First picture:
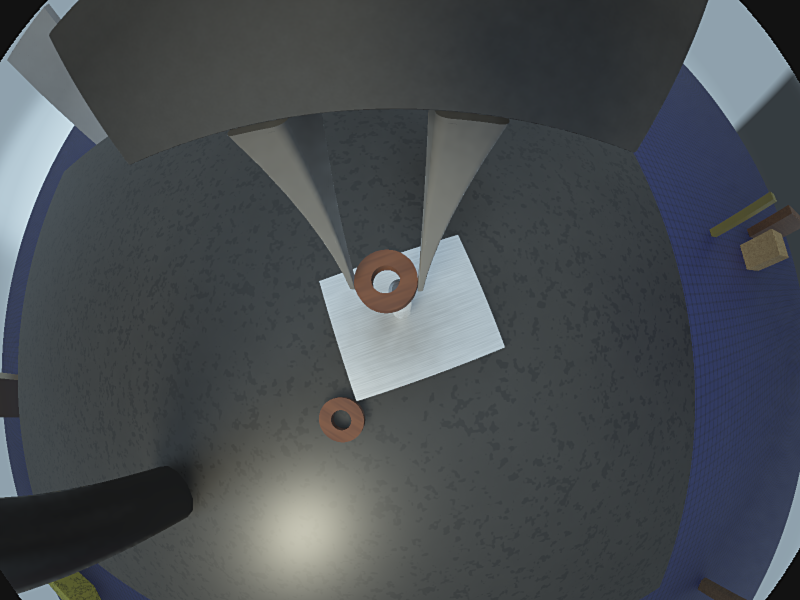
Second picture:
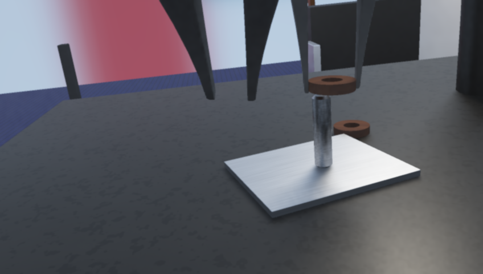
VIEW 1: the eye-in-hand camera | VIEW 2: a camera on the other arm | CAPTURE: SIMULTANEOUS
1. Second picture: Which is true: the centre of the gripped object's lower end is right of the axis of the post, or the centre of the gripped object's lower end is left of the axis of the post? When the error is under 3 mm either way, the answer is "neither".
right
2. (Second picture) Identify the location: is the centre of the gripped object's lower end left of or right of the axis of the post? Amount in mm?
right, 8.0 mm
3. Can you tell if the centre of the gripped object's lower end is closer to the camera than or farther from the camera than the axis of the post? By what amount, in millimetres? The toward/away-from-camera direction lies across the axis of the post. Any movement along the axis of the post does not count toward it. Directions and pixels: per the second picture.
closer, 1.0 mm
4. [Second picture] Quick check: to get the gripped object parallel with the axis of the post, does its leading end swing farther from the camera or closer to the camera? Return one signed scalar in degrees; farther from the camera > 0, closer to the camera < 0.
1
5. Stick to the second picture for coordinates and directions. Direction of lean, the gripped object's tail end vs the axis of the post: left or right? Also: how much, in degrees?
right, 2°
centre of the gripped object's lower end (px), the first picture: (386, 283)
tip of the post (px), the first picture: (400, 289)
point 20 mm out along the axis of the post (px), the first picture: (399, 278)
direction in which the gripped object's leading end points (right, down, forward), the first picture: [0.07, 0.18, 0.98]
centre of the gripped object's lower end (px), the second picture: (331, 90)
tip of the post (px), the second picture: (321, 94)
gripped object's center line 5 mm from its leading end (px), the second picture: (331, 83)
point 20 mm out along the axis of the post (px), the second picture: (320, 68)
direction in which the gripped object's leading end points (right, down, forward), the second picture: [0.06, 0.95, 0.32]
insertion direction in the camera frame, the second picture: [0.10, 0.94, 0.33]
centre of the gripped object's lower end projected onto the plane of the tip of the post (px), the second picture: (332, 94)
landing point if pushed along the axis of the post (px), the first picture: (387, 285)
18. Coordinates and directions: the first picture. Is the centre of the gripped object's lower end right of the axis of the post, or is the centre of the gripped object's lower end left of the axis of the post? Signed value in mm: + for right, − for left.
-7.3
